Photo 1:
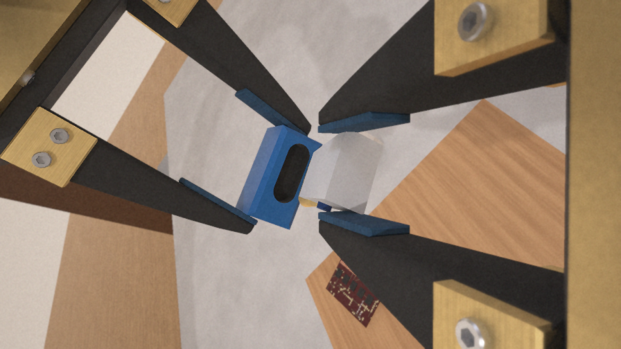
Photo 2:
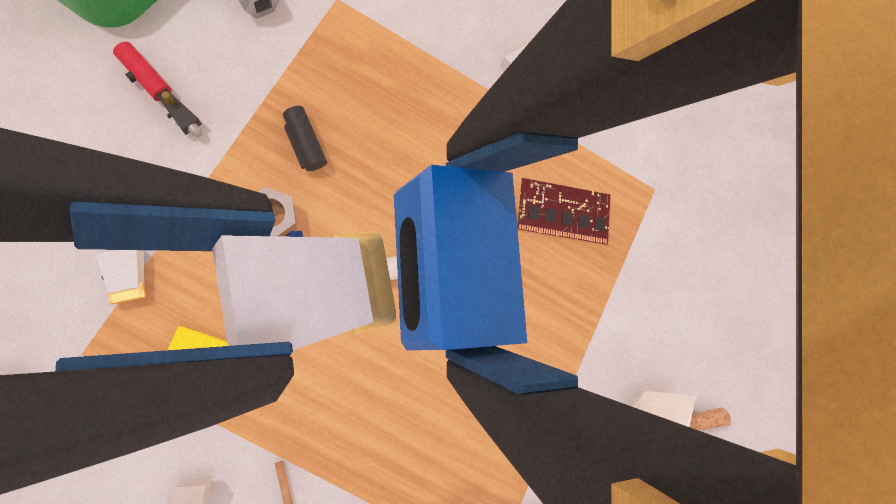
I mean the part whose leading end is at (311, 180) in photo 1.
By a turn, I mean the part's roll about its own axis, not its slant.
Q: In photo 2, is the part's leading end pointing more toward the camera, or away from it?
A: away

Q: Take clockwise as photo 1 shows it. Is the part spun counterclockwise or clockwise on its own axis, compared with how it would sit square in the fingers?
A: clockwise

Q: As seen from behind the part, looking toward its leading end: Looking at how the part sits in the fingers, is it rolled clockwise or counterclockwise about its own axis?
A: clockwise
